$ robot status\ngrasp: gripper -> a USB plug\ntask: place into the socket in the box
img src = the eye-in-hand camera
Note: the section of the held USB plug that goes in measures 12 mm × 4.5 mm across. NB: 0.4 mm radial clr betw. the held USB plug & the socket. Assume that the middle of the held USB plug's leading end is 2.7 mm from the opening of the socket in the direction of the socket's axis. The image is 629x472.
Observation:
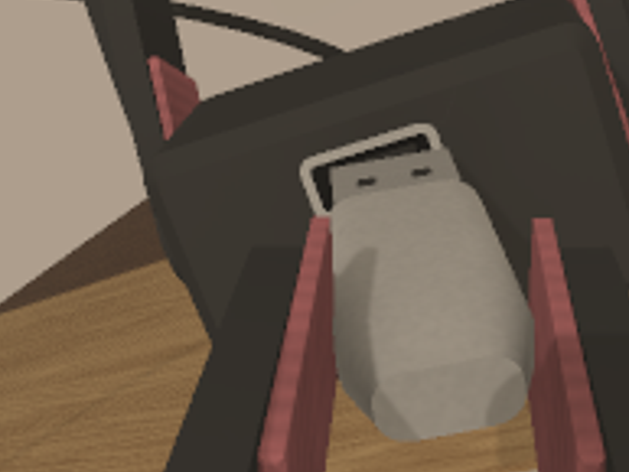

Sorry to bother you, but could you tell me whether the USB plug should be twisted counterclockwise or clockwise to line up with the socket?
Counterclockwise

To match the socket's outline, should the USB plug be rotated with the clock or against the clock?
against

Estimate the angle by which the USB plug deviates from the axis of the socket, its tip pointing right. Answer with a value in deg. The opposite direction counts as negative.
-8

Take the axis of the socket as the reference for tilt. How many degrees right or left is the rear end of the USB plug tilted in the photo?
8° right.

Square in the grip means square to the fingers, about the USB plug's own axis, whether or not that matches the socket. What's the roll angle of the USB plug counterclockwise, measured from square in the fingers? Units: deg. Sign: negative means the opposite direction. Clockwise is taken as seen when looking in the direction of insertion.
8

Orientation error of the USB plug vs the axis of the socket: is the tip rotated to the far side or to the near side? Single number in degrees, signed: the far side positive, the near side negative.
-2

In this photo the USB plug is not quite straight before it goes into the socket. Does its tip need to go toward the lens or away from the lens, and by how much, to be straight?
Away from the lens, 2°
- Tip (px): (392, 177)
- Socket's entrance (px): (375, 173)
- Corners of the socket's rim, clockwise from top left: (308, 168), (425, 131), (442, 178), (325, 214)
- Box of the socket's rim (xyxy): [308, 131, 442, 214]
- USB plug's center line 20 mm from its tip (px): (414, 263)
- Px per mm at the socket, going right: 9.7
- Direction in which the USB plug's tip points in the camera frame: [-0.15, -0.29, 0.94]
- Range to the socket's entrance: 11.1 cm
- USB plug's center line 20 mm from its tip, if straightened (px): (382, 252)
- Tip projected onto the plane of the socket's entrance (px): (393, 169)
